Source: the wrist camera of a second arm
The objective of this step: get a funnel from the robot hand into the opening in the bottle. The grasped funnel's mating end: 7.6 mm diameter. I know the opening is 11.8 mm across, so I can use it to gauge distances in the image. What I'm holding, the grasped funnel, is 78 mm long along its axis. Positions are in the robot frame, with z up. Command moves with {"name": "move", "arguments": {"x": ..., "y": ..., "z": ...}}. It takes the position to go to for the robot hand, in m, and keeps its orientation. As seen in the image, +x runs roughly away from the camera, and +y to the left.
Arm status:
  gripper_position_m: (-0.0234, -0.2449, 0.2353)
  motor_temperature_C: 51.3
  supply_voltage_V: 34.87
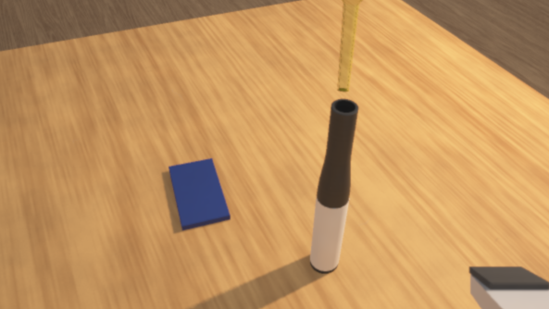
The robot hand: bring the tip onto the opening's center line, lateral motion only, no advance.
{"name": "move", "arguments": {"x": -0.0204, "y": -0.2472, "z": 0.2353}}
